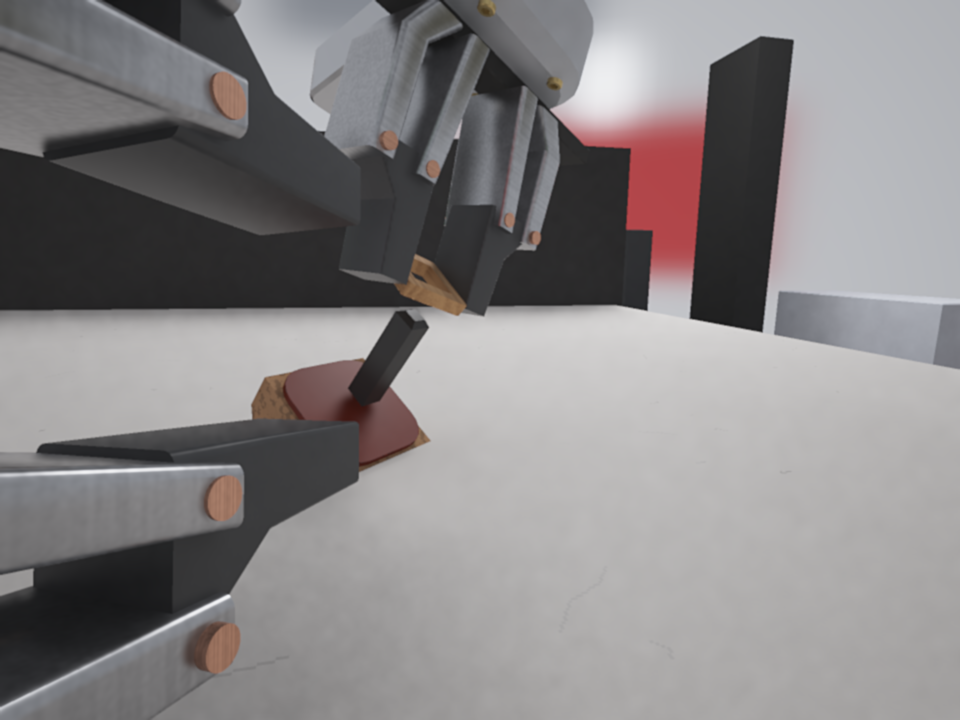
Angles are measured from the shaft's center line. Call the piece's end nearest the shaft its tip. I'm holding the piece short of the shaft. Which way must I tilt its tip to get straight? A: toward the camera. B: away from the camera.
B
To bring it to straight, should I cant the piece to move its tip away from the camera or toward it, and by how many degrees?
Tip away from the camera, 10°
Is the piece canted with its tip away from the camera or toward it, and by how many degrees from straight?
Tip toward the camera, 10°
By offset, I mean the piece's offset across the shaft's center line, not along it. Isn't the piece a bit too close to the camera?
Yes
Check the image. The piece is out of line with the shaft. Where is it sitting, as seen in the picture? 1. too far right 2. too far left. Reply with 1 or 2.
2
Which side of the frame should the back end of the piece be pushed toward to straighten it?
Left
